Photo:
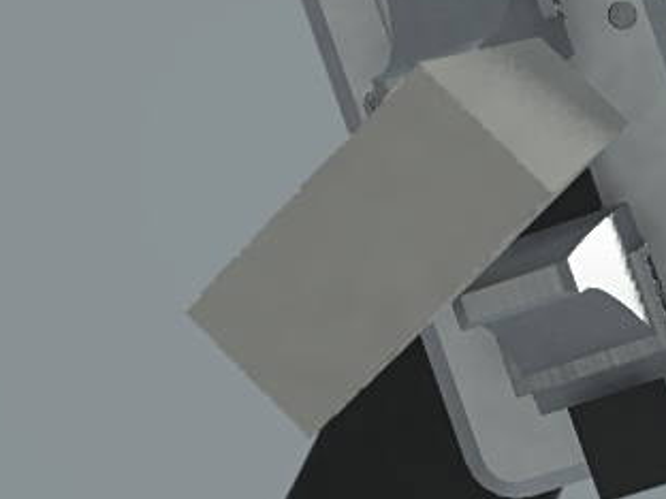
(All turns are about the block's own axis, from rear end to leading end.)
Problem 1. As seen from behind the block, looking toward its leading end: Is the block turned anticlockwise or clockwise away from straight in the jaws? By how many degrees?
26° clockwise

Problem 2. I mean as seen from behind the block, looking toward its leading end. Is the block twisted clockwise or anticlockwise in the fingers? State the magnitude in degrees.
26° clockwise

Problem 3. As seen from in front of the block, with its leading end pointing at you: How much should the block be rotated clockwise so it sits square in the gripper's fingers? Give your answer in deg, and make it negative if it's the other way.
26

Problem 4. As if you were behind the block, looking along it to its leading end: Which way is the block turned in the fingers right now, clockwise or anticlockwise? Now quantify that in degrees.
26° clockwise
